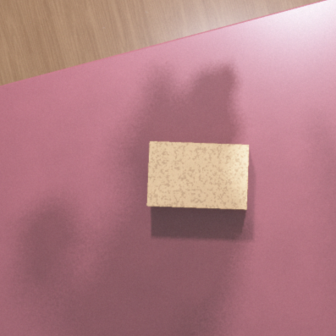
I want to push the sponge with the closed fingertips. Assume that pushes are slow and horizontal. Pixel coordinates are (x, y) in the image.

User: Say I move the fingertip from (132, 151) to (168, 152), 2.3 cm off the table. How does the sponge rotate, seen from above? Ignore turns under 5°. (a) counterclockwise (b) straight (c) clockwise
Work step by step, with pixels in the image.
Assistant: In the image, it goes mostly right.
The center of mass is at (198, 176).
The push's line passes above the center of mass.
Pushing right, above the center of mass, turns it clockwise.
Answer: c
